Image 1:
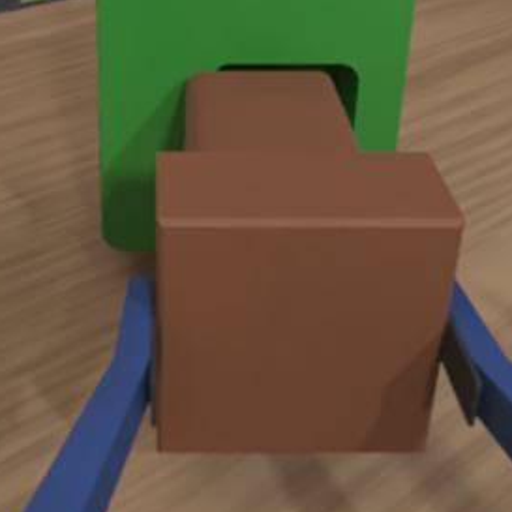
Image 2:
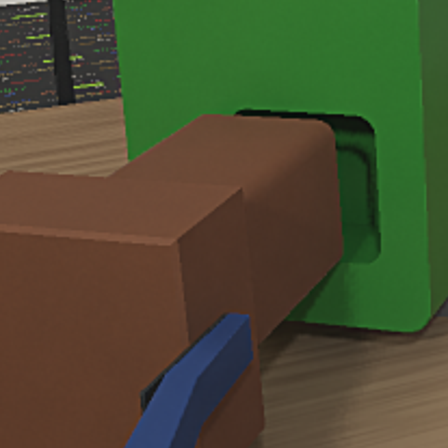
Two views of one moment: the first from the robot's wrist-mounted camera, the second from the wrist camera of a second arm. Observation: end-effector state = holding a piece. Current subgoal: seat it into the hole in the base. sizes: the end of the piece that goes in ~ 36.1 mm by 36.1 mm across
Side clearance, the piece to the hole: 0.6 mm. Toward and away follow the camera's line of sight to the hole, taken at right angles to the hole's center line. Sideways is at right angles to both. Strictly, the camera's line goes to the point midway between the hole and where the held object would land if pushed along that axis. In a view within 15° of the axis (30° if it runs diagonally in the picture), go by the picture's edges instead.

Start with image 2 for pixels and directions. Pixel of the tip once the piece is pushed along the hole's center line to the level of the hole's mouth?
(277, 181)
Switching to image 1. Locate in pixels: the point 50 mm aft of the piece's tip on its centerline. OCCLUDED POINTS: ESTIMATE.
(277, 235)
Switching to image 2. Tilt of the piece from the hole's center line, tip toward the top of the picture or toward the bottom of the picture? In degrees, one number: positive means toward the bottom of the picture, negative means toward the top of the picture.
-1.2
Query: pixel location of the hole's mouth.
(304, 186)
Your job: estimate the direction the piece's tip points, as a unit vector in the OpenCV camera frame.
[0.29, -0.29, 0.91]
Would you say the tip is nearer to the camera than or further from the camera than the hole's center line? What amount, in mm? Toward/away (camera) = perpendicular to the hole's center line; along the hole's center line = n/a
further, 5.0 mm
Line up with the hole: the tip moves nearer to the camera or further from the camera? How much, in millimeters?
nearer, 5.0 mm
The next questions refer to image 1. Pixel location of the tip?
(256, 136)
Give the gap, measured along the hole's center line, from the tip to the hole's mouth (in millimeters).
4.3 mm
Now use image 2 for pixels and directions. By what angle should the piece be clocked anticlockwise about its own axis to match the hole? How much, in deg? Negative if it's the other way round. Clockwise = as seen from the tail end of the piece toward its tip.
-0.3
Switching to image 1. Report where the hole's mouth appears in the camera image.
(281, 132)
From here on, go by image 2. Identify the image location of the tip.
(270, 187)
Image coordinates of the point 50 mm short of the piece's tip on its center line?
(167, 273)
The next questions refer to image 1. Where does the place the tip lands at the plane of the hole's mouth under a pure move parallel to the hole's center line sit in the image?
(254, 129)
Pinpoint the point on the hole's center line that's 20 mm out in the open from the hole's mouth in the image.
(291, 165)
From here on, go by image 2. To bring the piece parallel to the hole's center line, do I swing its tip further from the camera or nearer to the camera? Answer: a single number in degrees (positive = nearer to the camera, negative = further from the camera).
-1.1
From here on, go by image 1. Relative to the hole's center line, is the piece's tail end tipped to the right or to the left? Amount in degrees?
left, 0.5°
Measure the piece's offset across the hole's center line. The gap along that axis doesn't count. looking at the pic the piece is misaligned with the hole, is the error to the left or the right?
to the left
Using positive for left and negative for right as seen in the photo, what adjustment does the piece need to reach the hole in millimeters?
-6.5 mm
